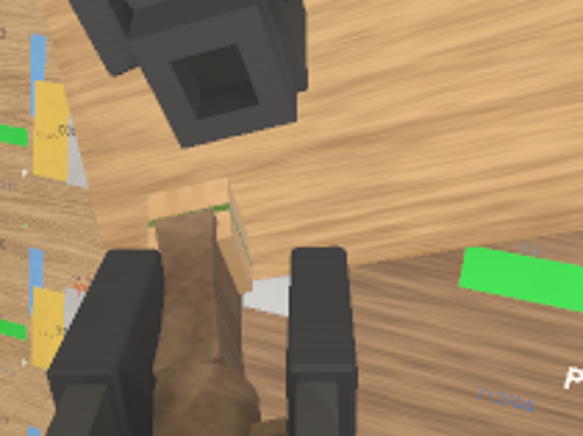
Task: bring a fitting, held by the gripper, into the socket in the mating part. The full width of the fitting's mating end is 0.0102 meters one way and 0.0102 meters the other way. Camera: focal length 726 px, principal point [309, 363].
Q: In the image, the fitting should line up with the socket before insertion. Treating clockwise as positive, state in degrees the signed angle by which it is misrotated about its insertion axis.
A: +5°
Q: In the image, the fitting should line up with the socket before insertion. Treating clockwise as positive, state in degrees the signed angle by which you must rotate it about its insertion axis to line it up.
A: -5°
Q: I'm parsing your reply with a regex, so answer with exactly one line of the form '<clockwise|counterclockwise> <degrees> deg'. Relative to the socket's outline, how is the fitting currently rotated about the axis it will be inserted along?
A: clockwise 5 deg
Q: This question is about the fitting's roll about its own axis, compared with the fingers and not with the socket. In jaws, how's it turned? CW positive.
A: -10°
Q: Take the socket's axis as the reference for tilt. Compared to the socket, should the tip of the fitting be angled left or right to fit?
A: Right.
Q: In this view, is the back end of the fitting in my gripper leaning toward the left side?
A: No
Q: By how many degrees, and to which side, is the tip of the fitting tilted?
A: 6° to the left
